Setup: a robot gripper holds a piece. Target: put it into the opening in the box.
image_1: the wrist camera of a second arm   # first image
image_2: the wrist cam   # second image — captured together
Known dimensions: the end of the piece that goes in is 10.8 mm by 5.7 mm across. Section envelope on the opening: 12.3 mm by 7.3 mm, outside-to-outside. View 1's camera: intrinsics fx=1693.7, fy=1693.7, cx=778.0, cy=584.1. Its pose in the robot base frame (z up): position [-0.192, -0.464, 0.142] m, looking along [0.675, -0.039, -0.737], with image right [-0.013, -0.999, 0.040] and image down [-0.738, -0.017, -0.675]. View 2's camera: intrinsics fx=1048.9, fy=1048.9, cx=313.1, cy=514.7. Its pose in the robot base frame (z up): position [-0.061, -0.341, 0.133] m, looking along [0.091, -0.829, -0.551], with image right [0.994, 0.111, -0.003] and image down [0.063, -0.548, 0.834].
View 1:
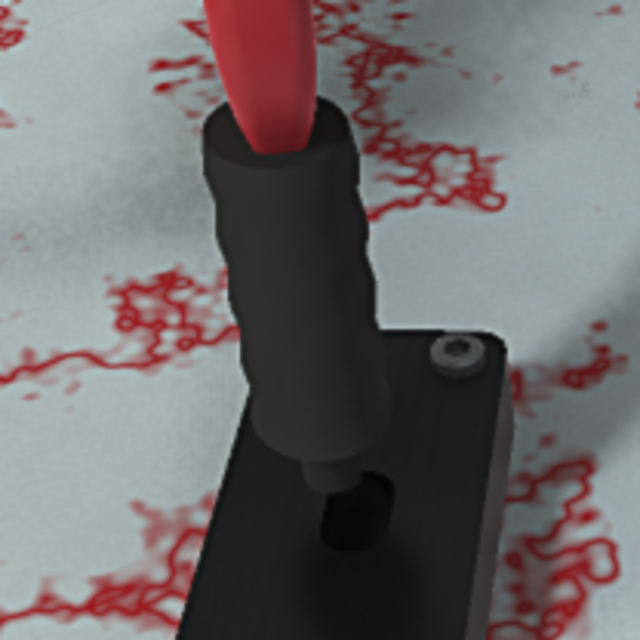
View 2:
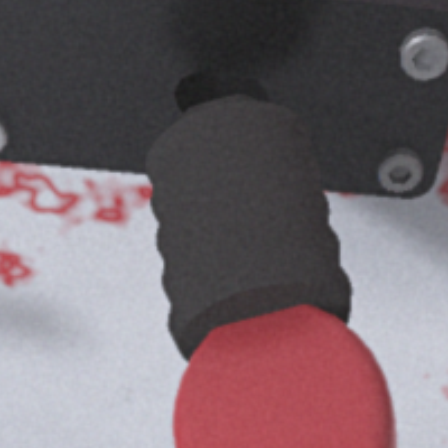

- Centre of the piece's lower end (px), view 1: (331, 466)
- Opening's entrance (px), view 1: (358, 510)
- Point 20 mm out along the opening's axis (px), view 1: (329, 366)
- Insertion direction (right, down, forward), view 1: [-0.04, 0.67, 0.74]
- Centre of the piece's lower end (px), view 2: (220, 118)
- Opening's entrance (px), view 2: (222, 99)
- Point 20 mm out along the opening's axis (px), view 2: (213, 201)
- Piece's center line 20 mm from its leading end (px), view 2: (242, 225)
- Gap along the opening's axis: 6.4 mm
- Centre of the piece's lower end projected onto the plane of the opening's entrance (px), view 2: (222, 87)
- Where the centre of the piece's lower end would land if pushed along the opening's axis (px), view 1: (341, 510)
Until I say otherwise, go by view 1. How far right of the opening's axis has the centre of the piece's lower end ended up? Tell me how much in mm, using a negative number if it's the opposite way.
-1.7
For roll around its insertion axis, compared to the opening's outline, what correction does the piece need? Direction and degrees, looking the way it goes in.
Clockwise 17°
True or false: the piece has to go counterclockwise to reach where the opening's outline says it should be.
False.
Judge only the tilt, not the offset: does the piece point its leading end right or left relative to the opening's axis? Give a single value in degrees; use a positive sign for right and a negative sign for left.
-2
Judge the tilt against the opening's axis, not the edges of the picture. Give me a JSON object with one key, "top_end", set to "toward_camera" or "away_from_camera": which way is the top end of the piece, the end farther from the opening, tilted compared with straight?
{"top_end": "away_from_camera"}
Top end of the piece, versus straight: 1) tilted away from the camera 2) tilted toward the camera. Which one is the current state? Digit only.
1
